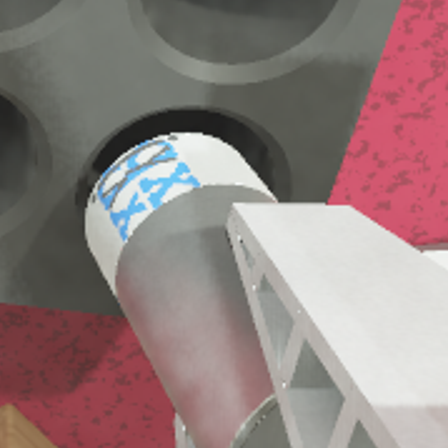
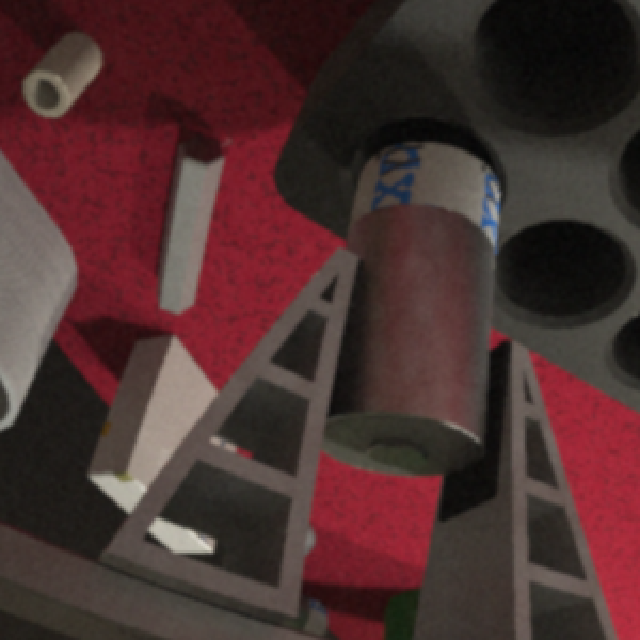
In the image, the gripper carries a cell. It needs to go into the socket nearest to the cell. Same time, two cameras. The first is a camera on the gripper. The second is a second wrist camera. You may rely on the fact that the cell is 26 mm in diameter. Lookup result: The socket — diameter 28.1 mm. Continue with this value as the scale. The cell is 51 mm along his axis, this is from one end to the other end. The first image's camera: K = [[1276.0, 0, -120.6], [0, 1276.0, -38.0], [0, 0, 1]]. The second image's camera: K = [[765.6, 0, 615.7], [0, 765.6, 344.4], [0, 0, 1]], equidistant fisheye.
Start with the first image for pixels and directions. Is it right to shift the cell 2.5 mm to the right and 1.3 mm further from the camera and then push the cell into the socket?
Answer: No. Swing the cell's tail end 12° to the left, pivoting on its tip. Then make that move, and guide it straight in.
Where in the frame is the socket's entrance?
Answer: (182, 194)
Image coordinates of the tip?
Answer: (169, 209)
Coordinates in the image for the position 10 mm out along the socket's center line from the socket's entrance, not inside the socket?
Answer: (195, 238)
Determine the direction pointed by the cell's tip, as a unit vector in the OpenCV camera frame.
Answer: [-0.16, -0.38, 0.91]
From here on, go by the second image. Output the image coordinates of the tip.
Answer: (429, 190)
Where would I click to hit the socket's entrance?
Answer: (422, 185)
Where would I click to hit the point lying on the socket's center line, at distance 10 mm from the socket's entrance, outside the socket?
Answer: (416, 219)
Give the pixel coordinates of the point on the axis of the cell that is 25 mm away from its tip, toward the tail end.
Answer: (413, 306)
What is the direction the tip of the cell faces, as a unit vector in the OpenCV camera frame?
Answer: [-0.03, -0.87, 0.49]
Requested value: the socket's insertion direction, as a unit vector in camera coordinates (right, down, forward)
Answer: [-0.08, -0.75, 0.66]
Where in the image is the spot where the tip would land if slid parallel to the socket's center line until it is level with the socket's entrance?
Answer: (431, 176)
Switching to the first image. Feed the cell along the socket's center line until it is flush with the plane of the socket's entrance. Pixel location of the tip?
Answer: (164, 191)
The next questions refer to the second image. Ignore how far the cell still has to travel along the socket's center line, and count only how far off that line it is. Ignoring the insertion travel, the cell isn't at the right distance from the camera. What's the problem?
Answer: It's too close to the camera.
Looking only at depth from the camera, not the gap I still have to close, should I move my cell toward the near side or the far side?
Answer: Toward the far side.
